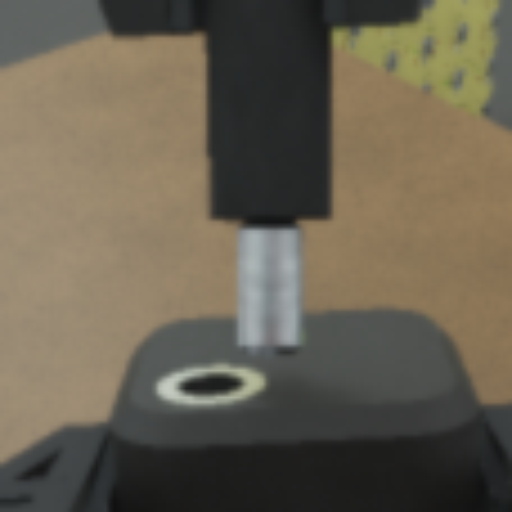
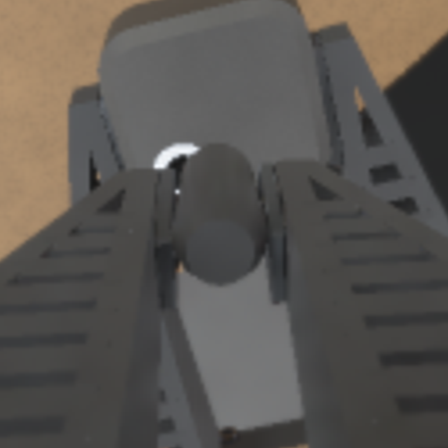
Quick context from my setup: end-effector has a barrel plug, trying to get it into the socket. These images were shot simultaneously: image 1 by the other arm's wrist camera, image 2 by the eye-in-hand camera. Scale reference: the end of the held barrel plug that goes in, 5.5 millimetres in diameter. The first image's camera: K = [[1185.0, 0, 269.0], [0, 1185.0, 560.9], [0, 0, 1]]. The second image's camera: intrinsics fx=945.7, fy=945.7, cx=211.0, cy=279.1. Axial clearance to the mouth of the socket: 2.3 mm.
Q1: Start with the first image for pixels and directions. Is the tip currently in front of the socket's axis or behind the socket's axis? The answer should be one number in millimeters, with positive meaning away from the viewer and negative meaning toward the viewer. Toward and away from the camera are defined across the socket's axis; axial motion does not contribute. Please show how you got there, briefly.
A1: The first image: tip at [271, 354], socket at [210, 385]
The second image: tip at [217, 167], socket at [184, 172]
Let g be the gap along the axis, d the offset away from the first image's camera, and s the offset to the right in the first image
s ≈ 5.3 mm
In the first image it looks 2.2 mm out along the axis: 0.94 g + 0.33 d - 0.01 s = 2.2
In the second image it looks -0.9 mm out along the axis: 0.4 g - 0.87 d - 0.28 s = -0.9
Solving: g = 2.3 mm, d = 0.4 mm
So: 0.4
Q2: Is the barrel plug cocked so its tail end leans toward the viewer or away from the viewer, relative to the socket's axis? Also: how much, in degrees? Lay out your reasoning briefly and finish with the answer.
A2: If it were straight, the barrel plug would be seen about 72° from end-on
It's seen about 86° from end-on
Its tail end leans 86 - 72 = 14° away from the viewer, so its tip points toward the viewer
So: 14 degrees away
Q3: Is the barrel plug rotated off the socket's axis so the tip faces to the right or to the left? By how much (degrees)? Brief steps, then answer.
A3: Tip at [271, 354]
20 mm back along its center line: [269, 102]
If it were straight, that would be at [258, 102]
The difference has a component of 13.0 px to the right
At about 12.73 px/mm, that's 13.0 / 12.73 = 1.0 mm
Its tail end leans asin(1.0 / 20) = 3° that way, so its tip points to the left
So: 3 degrees left
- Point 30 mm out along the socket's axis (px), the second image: [182, 269]
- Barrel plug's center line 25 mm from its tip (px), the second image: [218, 198]
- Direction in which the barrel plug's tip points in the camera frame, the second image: [0.00, -0.27, 0.96]
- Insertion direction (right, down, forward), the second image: [-0.02, -0.50, 0.87]
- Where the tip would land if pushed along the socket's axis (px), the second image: [216, 161]
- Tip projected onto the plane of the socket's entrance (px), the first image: [273, 379]
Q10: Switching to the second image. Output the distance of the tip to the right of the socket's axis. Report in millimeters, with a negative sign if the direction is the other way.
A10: 5.0
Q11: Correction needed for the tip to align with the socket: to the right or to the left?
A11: Left
